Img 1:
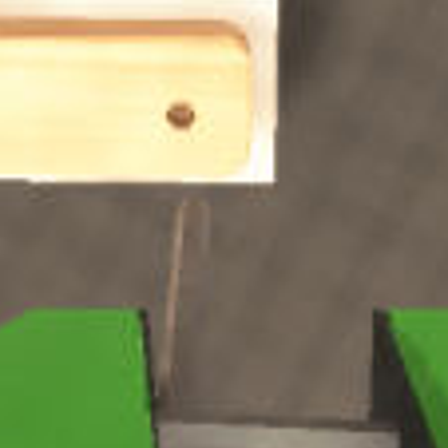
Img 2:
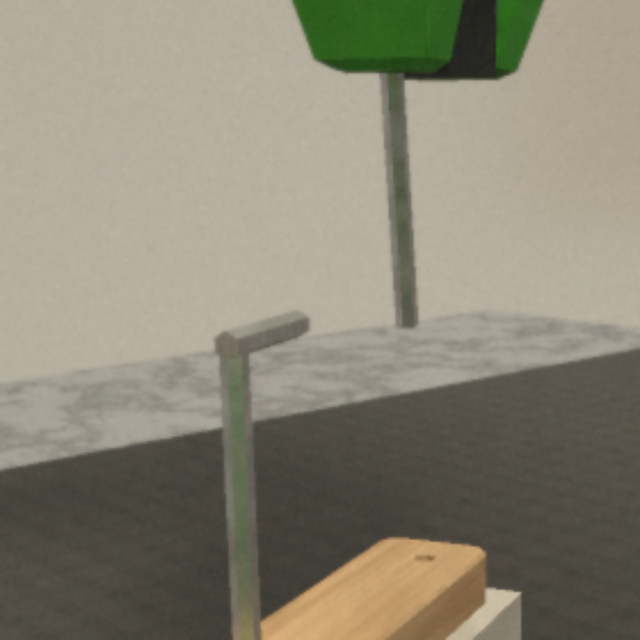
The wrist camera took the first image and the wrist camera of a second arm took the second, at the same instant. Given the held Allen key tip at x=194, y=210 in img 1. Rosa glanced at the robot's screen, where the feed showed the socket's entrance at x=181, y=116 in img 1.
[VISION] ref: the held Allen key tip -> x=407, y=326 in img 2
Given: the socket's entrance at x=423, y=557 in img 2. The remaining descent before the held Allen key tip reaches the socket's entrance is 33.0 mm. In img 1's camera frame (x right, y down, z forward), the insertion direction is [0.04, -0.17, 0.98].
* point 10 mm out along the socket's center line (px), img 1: x=183, y=146
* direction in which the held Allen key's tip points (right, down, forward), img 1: [0.09, -0.15, 0.98]
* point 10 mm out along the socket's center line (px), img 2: x=422, y=489
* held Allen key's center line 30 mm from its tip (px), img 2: x=393, y=102
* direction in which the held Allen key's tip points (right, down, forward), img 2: [0.07, 0.96, 0.28]
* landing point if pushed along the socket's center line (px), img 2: x=411, y=554
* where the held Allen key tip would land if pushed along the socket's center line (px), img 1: x=186, y=99
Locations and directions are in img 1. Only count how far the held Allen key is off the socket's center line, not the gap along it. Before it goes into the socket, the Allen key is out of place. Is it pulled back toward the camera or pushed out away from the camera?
Pulled back
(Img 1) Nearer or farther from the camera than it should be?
nearer
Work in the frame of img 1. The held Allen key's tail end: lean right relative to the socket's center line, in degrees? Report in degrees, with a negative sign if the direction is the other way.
-3
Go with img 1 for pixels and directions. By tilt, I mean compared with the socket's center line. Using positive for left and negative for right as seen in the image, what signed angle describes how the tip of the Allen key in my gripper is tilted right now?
-3°
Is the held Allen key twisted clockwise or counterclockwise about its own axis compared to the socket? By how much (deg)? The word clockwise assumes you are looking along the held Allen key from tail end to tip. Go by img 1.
Hard to tell from this view: probably between 16° clockwise and 18° counterclockwise. A closer look or another angle would help.
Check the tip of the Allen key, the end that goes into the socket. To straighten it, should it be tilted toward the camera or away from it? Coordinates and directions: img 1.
Toward the camera
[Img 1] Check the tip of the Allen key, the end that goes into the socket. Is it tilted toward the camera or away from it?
Away from it
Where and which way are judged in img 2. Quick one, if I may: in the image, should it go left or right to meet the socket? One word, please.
right
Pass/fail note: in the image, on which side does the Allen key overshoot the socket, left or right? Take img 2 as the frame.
Left
